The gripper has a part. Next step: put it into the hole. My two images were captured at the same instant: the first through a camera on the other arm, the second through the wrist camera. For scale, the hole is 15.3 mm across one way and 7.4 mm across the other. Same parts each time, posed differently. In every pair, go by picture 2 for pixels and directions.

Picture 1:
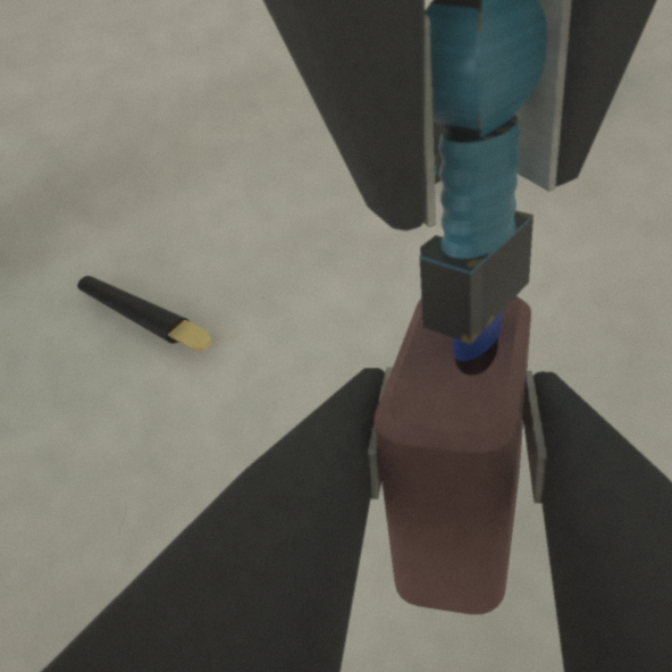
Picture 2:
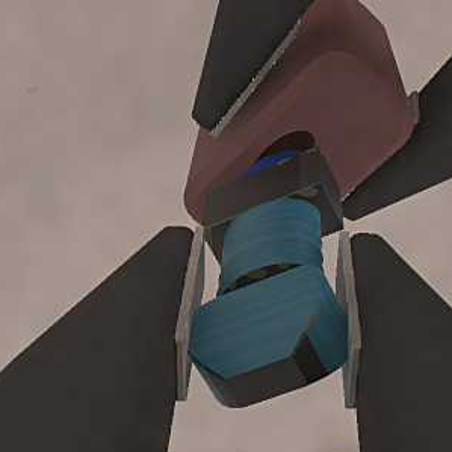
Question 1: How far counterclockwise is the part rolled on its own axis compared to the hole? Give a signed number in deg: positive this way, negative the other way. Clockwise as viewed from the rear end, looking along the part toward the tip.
-22
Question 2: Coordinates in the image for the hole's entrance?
[280, 162]

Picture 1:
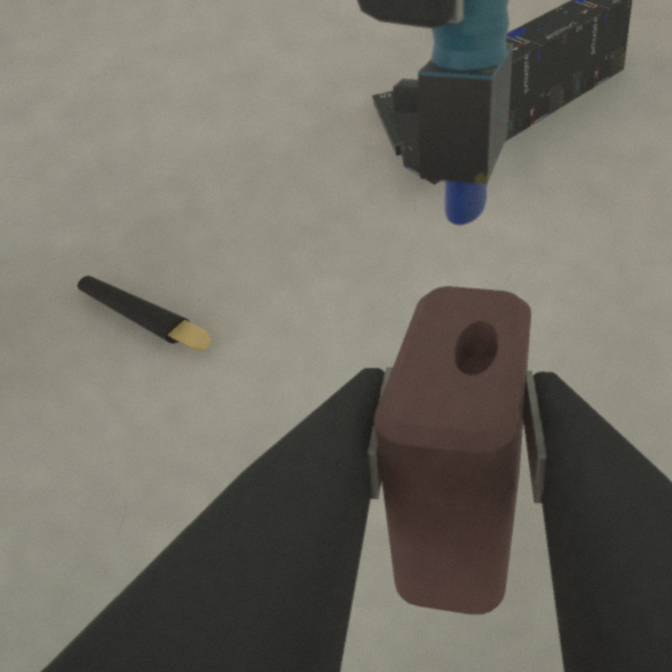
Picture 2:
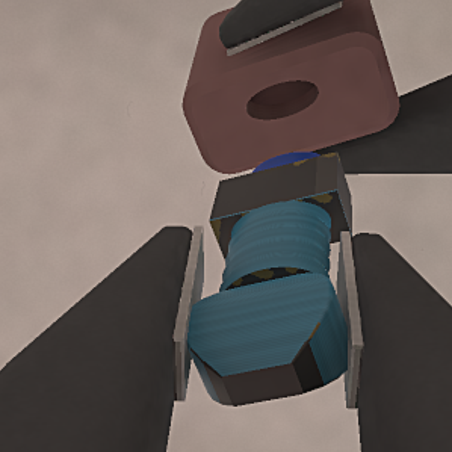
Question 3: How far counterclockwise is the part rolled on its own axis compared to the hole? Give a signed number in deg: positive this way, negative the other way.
-1
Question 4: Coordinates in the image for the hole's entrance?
[282, 100]
